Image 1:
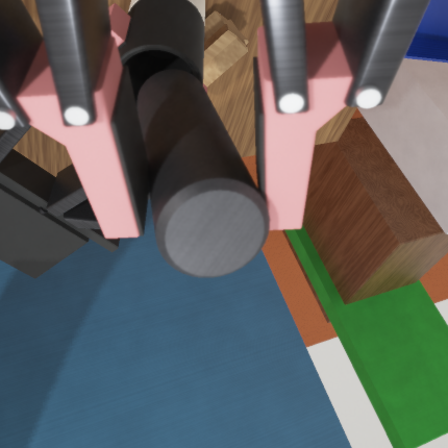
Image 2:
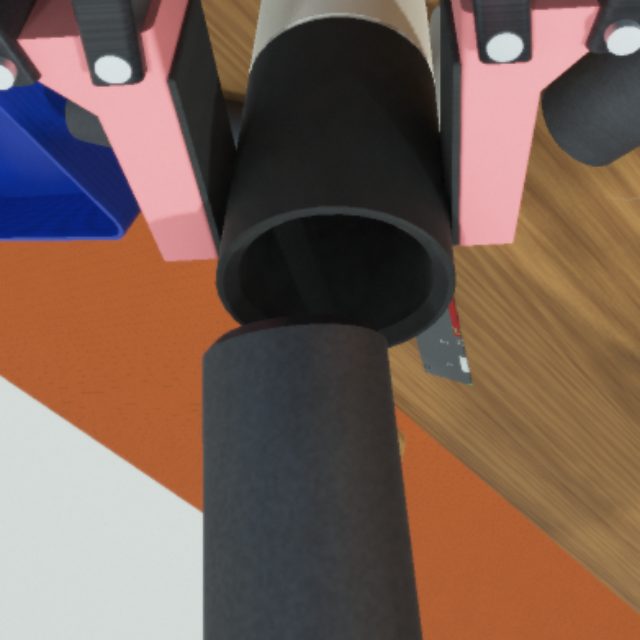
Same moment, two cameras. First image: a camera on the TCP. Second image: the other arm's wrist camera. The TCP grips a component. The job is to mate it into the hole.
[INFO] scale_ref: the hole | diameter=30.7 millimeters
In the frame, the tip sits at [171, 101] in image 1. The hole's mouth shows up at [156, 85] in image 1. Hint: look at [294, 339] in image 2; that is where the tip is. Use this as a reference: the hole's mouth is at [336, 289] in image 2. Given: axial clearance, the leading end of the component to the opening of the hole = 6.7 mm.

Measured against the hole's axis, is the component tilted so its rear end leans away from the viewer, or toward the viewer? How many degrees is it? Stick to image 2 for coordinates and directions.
17.8° away

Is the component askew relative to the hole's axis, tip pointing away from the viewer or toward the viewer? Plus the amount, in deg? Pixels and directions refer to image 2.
17.8° toward

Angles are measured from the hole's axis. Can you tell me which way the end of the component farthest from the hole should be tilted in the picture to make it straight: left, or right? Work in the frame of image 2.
Left

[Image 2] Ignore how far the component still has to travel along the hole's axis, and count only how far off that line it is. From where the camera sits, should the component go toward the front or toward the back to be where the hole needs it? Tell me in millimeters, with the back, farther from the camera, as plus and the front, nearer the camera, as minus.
-3.5 mm

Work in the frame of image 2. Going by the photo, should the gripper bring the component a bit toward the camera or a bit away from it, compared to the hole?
A bit toward the camera, 3.5 mm.
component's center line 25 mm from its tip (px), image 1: [179, 125]
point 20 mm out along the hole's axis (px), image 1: [152, 116]
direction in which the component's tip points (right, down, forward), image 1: [-0.19, -0.37, 0.91]
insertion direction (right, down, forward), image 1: [-0.01, -0.62, 0.78]
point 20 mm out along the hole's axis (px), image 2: [332, 410]
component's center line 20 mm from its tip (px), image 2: [303, 483]
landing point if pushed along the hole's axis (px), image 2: [297, 302]
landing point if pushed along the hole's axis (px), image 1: [172, 91]
